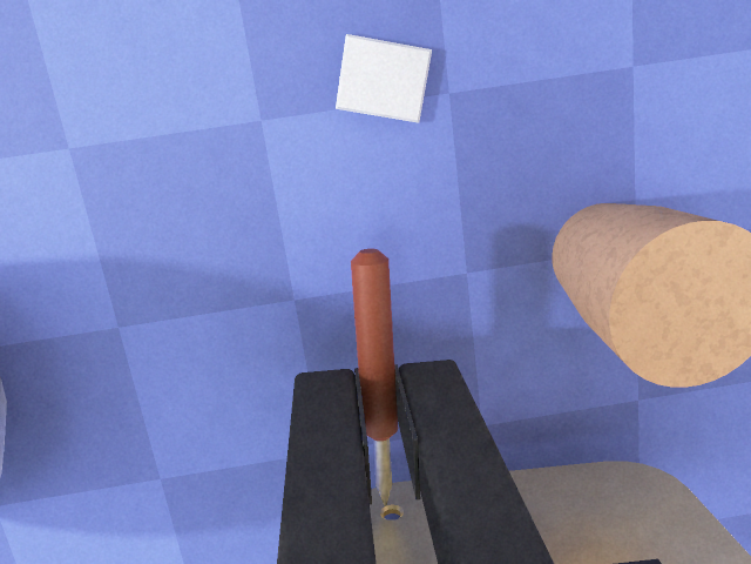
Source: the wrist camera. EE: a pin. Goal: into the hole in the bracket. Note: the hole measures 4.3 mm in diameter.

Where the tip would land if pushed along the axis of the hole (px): [385, 512]
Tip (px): [385, 505]
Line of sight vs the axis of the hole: 53°
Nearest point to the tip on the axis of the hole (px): [391, 505]
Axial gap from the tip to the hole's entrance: 2 mm
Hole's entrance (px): [391, 512]
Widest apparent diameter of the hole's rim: 18 px
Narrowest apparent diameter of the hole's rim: 12 px
